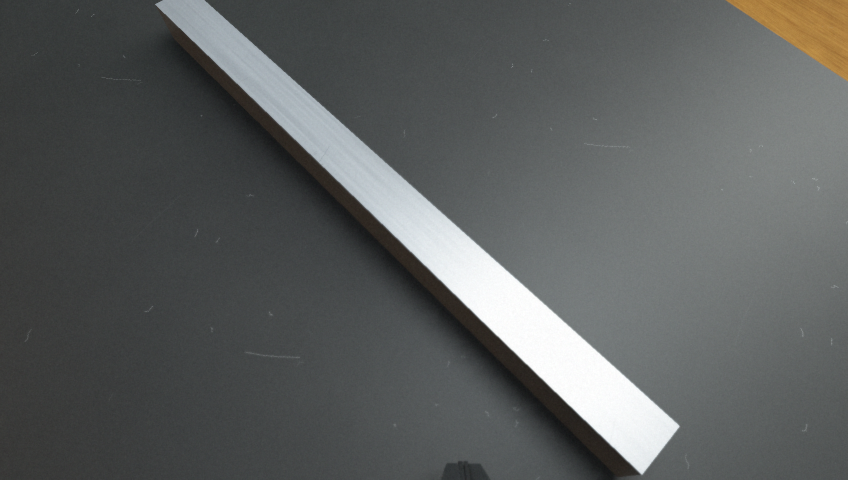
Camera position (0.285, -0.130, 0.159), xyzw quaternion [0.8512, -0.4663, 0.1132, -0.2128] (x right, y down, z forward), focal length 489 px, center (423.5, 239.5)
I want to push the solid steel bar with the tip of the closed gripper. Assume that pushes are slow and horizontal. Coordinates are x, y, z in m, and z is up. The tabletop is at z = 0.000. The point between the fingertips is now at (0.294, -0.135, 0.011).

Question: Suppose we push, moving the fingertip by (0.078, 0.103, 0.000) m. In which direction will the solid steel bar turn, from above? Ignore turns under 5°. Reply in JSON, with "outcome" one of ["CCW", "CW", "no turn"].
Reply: {"outcome": "no turn"}

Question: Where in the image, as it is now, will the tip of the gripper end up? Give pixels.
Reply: (336, 130)

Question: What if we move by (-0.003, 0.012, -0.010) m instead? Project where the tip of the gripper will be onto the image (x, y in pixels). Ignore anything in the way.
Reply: (420, 465)
